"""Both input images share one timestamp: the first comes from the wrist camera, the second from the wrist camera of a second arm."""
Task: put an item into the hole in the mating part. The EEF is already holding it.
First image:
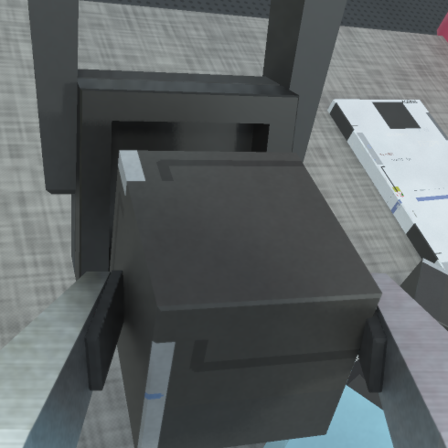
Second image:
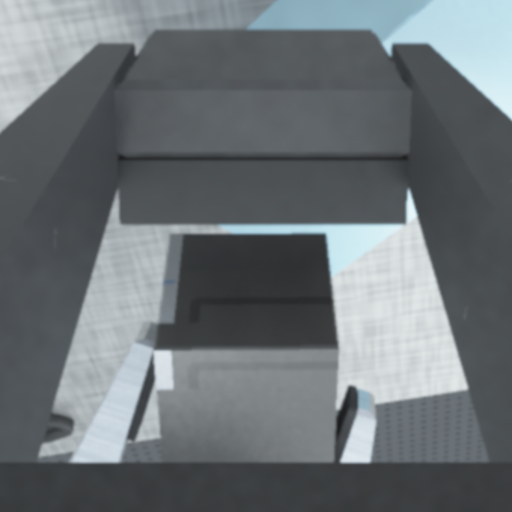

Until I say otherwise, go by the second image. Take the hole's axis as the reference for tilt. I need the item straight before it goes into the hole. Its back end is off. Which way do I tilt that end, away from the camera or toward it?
Toward the camera.

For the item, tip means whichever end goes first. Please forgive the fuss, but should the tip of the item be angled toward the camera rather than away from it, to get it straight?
No

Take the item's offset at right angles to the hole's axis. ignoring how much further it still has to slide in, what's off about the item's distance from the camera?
it's too close

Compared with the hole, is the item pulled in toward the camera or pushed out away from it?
Pulled in

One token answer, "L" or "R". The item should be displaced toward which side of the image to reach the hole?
R

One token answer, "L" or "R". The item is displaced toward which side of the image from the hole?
L
